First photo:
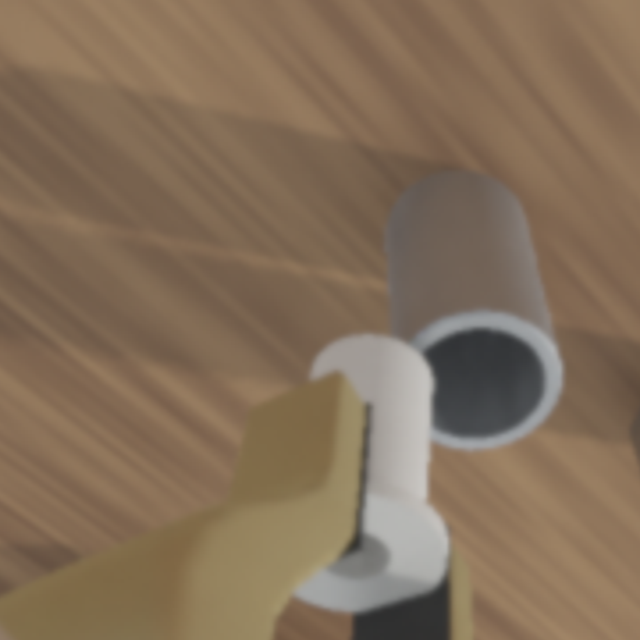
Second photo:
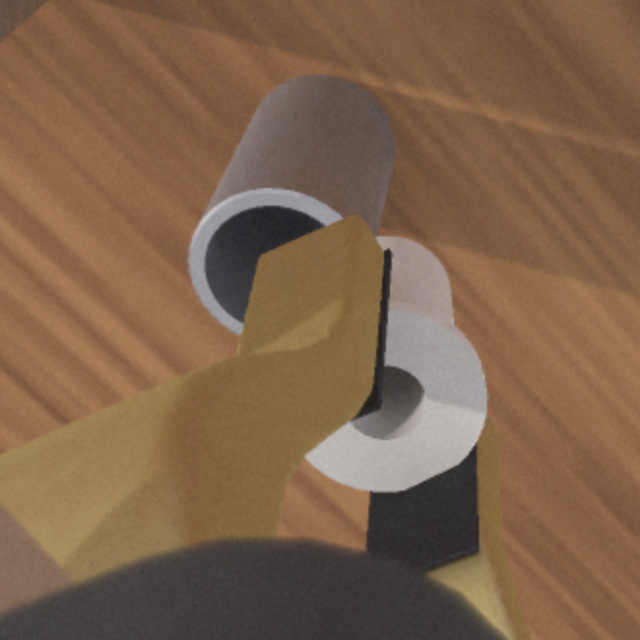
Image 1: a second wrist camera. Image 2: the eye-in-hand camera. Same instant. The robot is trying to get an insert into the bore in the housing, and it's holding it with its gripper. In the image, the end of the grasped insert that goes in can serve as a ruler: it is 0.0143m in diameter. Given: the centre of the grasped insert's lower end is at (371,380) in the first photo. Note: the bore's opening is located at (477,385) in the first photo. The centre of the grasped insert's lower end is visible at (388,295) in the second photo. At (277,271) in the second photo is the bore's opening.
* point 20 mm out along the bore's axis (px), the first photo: (493,494)
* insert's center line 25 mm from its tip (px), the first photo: (354,544)
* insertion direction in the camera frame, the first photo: [-0.05, -0.59, 0.80]
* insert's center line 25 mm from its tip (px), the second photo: (385,396)
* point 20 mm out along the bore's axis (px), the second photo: (243,366)
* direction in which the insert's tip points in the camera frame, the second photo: [-0.04, -0.34, 0.94]
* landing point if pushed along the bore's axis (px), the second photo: (388,289)
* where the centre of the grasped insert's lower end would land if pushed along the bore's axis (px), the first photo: (371,374)

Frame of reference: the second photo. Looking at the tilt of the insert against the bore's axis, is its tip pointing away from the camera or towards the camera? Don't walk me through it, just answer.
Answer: away

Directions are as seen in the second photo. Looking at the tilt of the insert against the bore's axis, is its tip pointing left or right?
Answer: left

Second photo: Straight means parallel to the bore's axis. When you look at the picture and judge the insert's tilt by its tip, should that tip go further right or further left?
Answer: The tip should go further right.
